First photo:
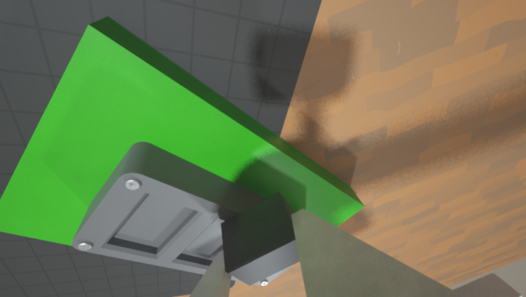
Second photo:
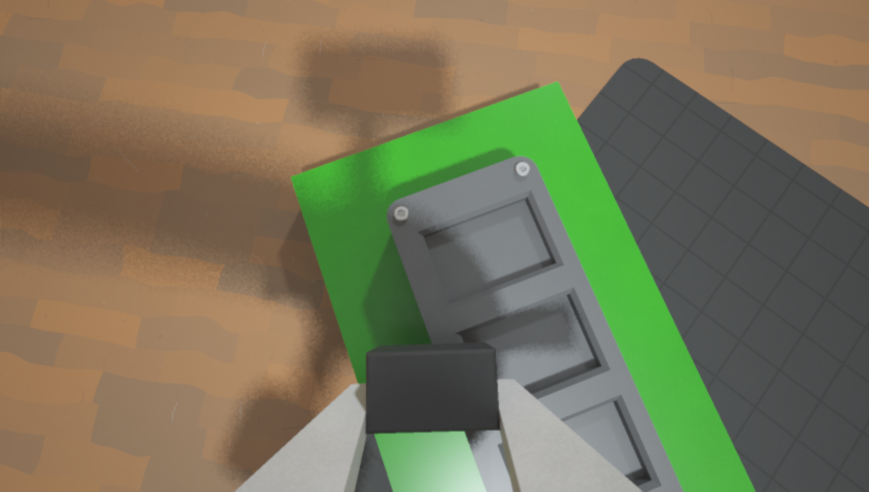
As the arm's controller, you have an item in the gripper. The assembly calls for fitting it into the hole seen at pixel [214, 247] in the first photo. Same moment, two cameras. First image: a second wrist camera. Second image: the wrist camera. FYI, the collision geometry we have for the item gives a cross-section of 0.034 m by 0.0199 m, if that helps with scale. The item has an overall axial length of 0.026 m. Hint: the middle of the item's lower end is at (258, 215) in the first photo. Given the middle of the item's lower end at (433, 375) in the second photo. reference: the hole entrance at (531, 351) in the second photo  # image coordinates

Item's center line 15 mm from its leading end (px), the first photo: (265, 241)
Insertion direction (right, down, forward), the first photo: [-0.22, -0.58, 0.78]
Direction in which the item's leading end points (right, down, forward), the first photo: [-0.22, -0.58, 0.78]
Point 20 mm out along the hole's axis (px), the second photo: (549, 358)
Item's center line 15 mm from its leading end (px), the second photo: (432, 383)
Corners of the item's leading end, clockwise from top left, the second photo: (383, 348), (482, 345), (485, 403), (383, 406)
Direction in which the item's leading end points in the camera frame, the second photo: [0.01, 0.18, 0.98]
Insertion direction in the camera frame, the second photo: [0.01, 0.18, 0.98]
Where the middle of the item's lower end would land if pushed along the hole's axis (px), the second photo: (433, 375)
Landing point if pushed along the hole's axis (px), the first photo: (258, 215)
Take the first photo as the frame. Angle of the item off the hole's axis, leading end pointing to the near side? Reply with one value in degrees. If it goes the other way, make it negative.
0.0
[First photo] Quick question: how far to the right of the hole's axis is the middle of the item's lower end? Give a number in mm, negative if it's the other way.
25.5
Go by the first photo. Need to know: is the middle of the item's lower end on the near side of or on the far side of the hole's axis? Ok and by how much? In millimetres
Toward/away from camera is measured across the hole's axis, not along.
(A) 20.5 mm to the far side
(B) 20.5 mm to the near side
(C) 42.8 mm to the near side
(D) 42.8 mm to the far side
B
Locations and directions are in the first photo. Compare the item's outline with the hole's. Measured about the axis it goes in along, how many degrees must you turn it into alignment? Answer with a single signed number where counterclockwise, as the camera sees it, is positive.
+18.9 degrees
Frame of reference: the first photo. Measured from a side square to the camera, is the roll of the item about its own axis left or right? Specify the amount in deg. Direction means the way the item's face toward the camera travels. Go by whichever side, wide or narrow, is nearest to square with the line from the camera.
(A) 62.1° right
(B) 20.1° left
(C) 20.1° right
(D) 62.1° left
B
